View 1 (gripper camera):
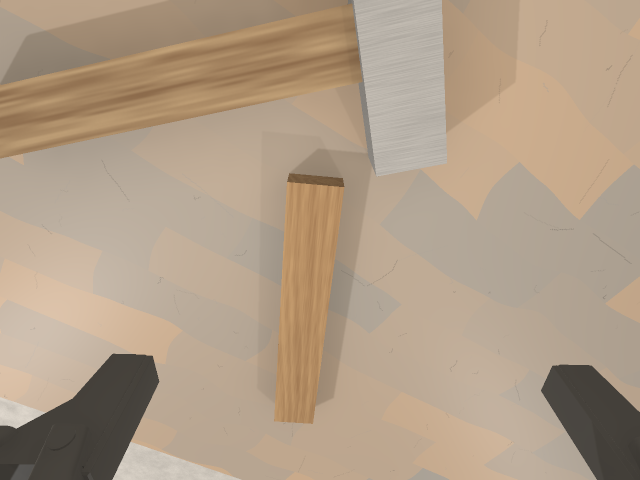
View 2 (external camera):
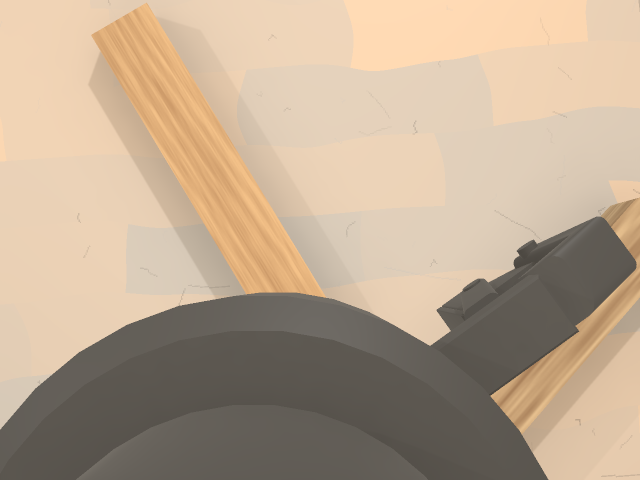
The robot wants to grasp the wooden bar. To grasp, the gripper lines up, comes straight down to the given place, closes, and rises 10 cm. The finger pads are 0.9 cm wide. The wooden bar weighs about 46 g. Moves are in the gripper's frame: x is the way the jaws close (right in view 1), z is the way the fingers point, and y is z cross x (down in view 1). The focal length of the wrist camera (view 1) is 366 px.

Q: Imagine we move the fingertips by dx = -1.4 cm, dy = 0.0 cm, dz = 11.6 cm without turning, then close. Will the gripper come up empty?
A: No.

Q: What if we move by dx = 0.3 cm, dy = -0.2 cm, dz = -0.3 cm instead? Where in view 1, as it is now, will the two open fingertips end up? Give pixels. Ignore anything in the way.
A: [161, 372] and [564, 382]

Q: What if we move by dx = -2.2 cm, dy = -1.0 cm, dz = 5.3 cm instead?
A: [148, 233] and [416, 240]
